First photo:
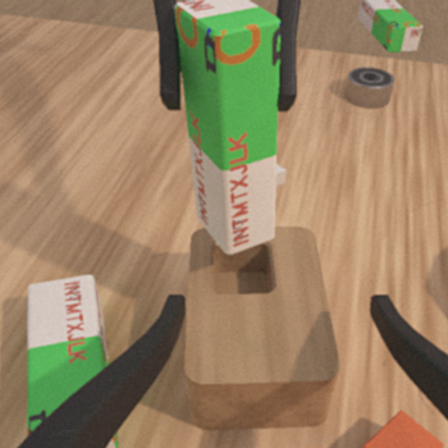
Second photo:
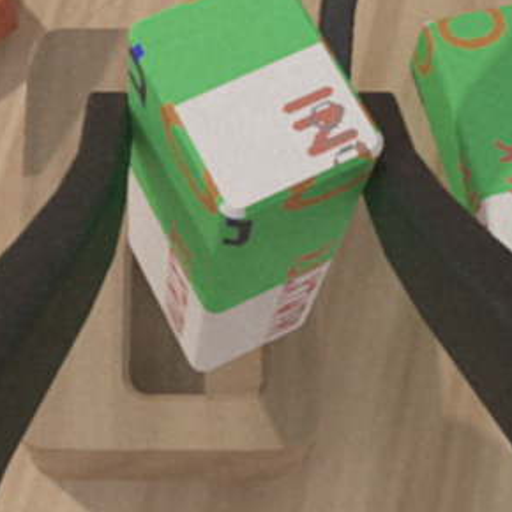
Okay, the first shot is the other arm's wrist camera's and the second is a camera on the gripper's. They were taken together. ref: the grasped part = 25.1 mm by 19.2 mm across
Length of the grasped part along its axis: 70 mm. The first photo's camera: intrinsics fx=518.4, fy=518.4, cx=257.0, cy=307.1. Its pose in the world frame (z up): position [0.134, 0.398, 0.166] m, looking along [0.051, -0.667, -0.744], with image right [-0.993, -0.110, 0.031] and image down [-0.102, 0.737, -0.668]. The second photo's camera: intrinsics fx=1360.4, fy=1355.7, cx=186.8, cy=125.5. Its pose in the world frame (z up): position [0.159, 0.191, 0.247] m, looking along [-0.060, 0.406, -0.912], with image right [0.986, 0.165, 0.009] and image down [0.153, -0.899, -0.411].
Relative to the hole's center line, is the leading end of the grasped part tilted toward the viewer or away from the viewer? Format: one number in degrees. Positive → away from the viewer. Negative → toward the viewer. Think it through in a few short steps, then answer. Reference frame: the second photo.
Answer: Leading end at (215, 277)
50 mm back along its center line: (240, 155)
If it were straight, that would be at (227, 149)
The difference has a component of 5.2 px toward the viewer
At about 7.64 px/mm, that's 5.2 / 7.64 = 0.7 mm
Its rear end leans asin(0.7 / 50) = 1° that way, so its leading end points away from the viewer
=> 1

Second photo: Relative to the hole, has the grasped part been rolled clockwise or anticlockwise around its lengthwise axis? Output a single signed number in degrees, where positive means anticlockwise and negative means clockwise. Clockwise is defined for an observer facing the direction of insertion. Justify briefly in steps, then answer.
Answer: Across its leading end, its midline runs from (163, 301) to (266, 253)
Matched to the hole, that would run from (158, 276) to (273, 278)
So it's rolled about 27° anticlockwise
=> 27

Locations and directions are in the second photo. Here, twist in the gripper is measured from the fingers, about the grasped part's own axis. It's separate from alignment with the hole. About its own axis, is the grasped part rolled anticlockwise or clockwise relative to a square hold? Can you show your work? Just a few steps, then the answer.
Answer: Across its leading end, its midline runs from (163, 301) to (266, 253)
Square in the fingers, that would run from (158, 276) to (273, 278)
So it's rolled about 27° anticlockwise
=> Anticlockwise
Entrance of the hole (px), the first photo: (242, 265)
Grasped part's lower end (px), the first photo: (235, 227)
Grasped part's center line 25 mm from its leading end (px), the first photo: (232, 165)
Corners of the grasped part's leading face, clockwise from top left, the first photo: (198, 217), (241, 203), (273, 238), (228, 255)
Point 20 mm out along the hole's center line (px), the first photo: (242, 224)
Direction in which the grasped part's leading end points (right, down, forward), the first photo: [0.00, 0.68, 0.73]
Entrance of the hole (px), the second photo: (196, 310)
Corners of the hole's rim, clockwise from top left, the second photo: (131, 231), (260, 231), (264, 393), (128, 393)
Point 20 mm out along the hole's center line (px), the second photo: (197, 273)
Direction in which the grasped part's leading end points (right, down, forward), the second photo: [-0.04, 0.40, 0.92]
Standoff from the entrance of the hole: 18.2 mm
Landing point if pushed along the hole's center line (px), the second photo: (212, 311)
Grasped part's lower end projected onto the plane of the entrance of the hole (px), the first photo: (235, 265)

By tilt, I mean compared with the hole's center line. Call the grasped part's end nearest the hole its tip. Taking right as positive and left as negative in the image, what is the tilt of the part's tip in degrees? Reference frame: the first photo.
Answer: 2°

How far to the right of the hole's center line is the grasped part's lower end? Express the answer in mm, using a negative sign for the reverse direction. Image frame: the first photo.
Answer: -2.8

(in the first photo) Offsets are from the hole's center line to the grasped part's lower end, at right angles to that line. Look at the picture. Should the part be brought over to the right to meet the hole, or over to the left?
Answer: right
